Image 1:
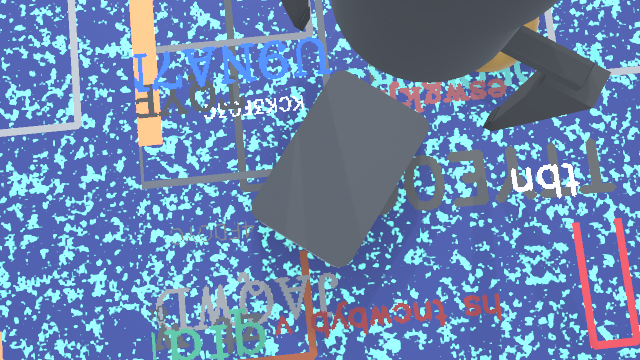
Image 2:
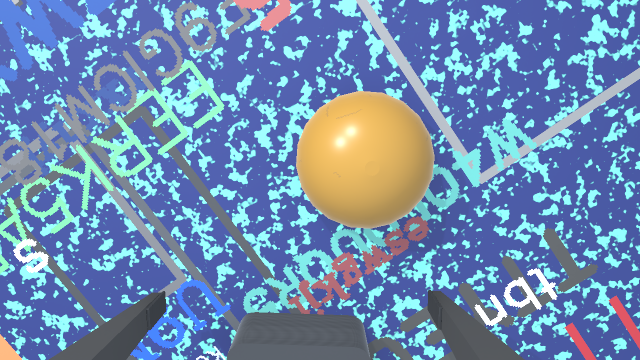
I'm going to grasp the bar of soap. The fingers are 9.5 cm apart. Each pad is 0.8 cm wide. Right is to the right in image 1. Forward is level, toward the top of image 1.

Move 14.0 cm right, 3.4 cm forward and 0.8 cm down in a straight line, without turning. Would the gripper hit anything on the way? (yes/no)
yes
